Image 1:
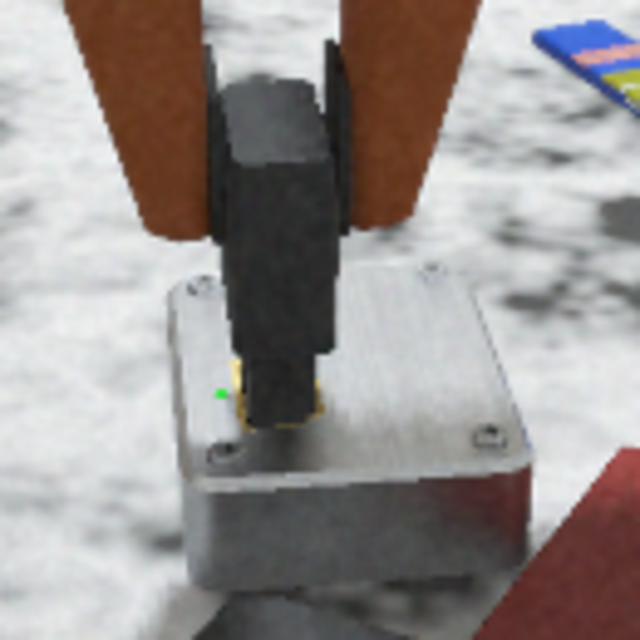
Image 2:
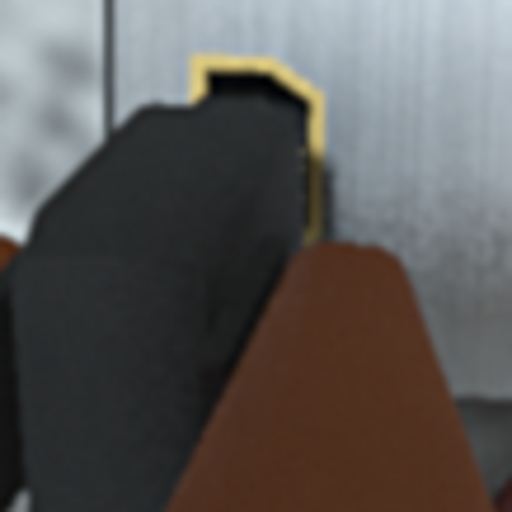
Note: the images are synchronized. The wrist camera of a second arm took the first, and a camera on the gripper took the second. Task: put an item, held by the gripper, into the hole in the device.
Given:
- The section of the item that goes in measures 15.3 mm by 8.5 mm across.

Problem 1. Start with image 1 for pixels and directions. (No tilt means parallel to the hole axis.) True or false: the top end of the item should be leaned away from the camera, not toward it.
True

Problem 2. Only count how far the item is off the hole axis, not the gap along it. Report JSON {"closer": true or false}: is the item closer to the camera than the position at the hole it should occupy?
{"closer": true}

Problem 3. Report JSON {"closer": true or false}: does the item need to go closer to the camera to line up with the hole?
{"closer": false}

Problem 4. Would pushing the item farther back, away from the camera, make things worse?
No
